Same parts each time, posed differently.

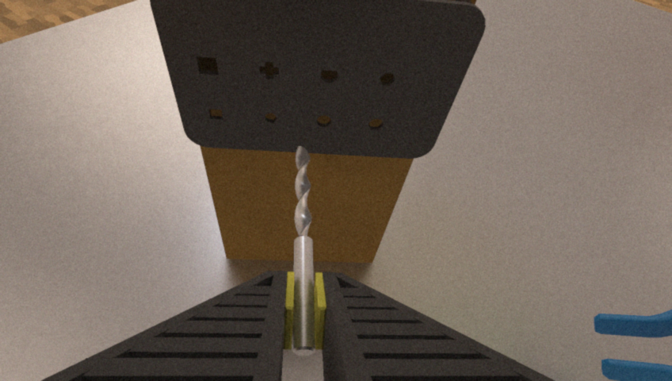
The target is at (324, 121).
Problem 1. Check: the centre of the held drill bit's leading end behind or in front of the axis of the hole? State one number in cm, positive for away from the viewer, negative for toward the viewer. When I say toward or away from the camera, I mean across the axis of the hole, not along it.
-0.05
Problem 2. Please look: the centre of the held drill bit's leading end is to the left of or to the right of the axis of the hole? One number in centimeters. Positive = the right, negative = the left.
-0.67
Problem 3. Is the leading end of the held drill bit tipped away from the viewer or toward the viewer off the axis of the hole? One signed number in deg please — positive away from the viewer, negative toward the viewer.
3
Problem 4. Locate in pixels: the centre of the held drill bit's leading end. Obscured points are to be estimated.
(302, 150)

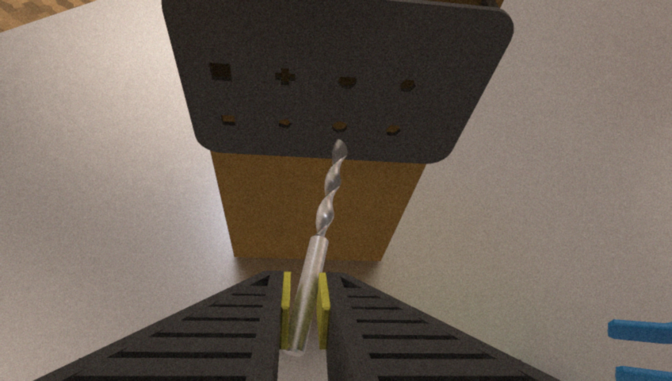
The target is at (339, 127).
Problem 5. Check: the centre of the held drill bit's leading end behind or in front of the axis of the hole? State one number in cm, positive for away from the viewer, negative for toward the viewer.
-0.30
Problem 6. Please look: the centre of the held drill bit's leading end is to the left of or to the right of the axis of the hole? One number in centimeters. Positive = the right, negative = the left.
0.04
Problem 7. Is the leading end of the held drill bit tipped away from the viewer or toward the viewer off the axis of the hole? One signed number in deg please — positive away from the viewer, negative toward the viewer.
2
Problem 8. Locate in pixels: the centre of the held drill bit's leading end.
(341, 144)

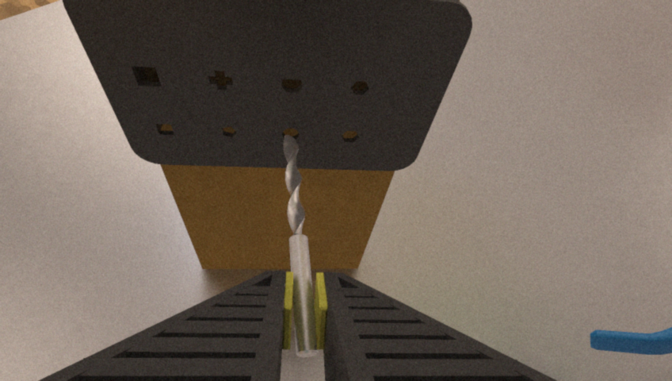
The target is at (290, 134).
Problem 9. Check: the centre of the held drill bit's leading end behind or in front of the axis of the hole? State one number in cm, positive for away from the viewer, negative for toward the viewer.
0.17
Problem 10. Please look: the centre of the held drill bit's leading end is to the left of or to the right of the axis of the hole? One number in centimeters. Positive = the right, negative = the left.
0.00
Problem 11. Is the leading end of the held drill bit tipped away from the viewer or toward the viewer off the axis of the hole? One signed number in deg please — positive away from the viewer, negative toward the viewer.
-1
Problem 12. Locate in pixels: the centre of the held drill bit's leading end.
(290, 139)

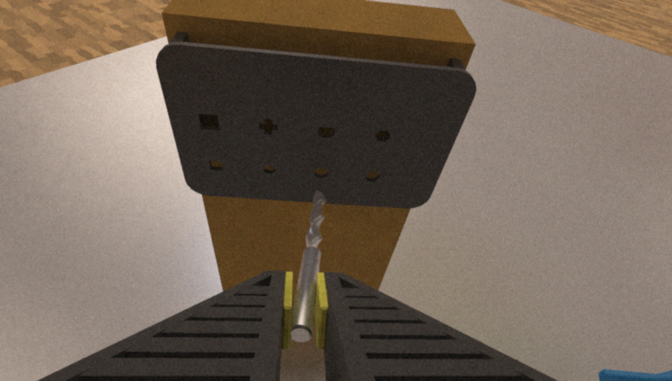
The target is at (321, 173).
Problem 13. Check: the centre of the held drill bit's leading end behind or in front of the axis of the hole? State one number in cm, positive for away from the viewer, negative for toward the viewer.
0.43
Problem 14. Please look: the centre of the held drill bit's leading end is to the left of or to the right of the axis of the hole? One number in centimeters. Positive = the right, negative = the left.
-0.02
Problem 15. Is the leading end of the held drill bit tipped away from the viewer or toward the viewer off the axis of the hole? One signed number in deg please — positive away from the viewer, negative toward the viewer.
20
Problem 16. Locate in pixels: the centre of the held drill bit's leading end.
(320, 195)

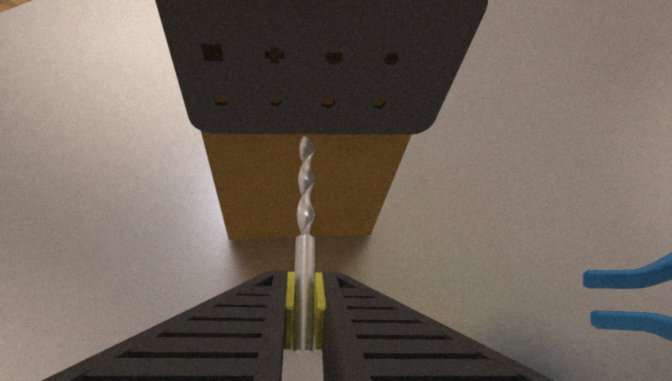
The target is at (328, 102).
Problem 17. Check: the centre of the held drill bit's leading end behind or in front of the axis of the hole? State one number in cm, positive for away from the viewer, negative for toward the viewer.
-0.37
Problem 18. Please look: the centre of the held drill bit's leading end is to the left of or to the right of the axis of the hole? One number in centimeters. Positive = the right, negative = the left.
-0.79
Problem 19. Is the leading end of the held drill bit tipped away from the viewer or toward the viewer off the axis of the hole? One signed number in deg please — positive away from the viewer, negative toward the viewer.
3
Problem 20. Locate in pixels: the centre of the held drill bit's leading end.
(307, 141)

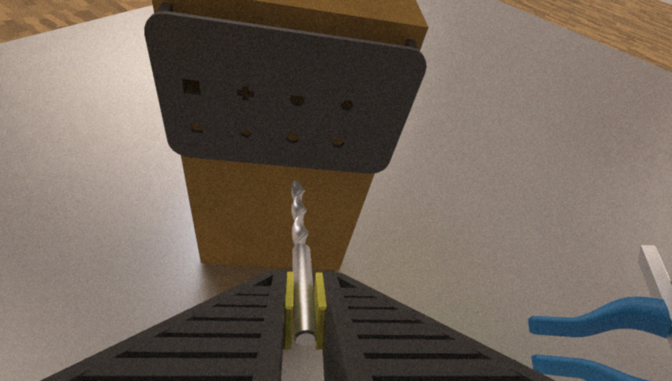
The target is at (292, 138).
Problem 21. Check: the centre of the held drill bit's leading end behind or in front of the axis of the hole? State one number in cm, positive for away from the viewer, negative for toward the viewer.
-0.21
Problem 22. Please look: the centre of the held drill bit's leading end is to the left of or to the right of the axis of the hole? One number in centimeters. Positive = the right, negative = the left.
0.24
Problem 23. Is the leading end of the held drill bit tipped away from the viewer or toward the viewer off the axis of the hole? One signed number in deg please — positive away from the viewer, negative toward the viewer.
18
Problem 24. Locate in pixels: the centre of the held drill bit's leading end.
(297, 185)

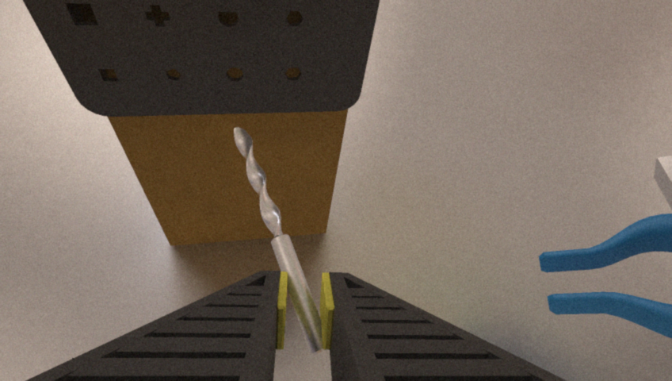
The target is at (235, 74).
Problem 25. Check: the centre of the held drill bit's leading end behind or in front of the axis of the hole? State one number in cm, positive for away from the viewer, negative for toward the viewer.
0.23
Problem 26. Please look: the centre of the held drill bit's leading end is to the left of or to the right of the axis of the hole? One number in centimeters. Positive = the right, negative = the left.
0.13
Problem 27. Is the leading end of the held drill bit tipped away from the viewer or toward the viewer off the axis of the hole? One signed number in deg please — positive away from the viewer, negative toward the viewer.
-8
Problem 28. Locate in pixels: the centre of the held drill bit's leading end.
(240, 130)
